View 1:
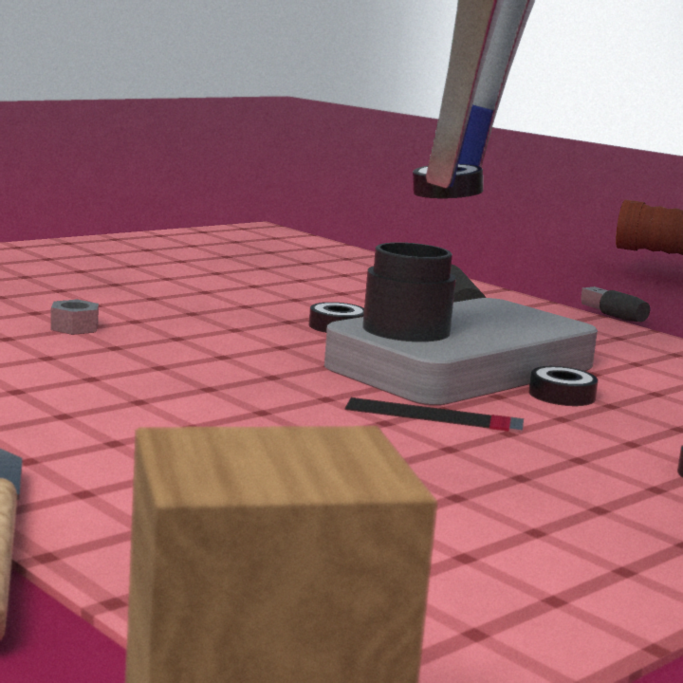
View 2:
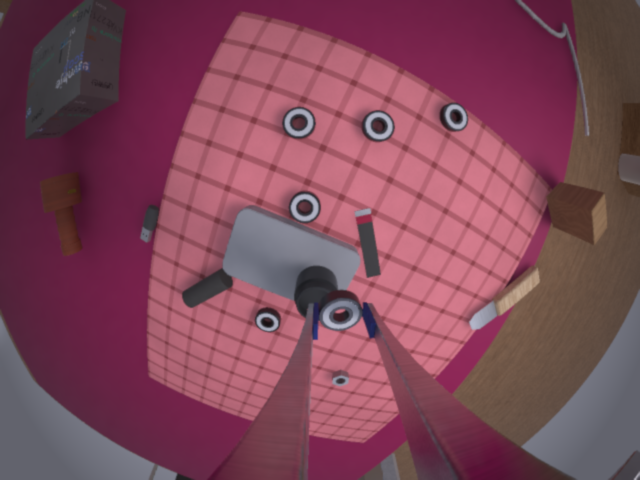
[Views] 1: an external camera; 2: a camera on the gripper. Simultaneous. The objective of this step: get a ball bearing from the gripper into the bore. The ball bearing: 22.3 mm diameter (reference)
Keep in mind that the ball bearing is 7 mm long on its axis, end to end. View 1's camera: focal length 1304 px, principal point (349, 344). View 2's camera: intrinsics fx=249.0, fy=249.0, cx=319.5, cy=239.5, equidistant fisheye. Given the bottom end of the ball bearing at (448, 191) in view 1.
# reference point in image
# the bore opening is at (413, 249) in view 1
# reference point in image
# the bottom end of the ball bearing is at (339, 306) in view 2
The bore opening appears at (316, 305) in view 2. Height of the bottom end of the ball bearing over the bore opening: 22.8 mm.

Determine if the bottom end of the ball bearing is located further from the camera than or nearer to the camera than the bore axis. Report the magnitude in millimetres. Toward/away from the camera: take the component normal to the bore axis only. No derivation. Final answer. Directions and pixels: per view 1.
16 mm nearer

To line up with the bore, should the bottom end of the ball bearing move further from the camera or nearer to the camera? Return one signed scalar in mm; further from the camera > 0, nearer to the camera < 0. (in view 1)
+16

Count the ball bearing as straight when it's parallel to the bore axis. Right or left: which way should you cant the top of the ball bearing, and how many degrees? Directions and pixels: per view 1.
Right, 7 degrees

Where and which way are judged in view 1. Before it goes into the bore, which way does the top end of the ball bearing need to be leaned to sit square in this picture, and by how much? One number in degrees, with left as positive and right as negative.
-7°

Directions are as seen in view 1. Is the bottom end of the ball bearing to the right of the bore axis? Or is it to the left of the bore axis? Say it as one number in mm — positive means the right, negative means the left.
+9

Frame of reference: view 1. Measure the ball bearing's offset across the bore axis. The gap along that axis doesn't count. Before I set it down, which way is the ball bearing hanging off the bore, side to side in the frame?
Right

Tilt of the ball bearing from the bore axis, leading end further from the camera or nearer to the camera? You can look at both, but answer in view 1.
Further

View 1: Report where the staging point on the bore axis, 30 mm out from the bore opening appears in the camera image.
(422, 160)

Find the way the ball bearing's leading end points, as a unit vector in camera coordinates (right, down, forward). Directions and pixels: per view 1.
[0.04, 0.95, 0.29]

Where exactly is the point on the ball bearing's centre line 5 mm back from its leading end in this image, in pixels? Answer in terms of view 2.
(340, 313)

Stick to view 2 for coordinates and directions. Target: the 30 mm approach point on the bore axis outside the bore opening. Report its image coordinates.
(316, 335)

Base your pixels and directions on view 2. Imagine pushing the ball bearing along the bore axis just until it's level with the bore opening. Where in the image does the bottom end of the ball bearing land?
(336, 286)

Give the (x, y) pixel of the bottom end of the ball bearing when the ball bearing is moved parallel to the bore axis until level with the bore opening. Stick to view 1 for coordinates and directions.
(441, 261)
